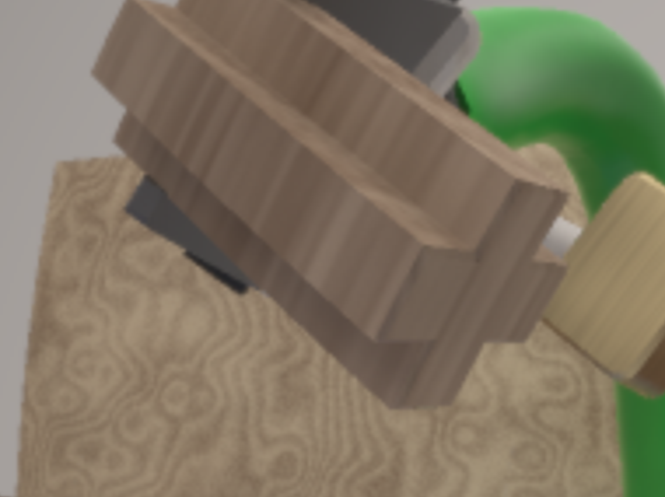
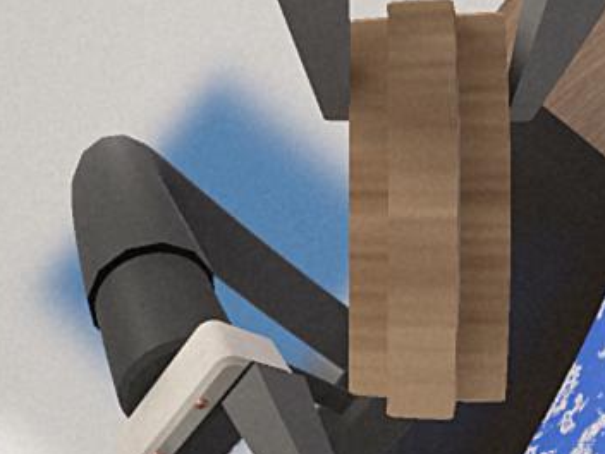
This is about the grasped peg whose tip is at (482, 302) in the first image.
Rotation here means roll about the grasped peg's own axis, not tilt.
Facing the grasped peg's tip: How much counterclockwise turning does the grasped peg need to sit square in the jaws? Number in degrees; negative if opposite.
-13

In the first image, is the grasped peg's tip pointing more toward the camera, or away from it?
toward

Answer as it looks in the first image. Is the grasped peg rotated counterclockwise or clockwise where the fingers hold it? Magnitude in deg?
13 degrees counterclockwise
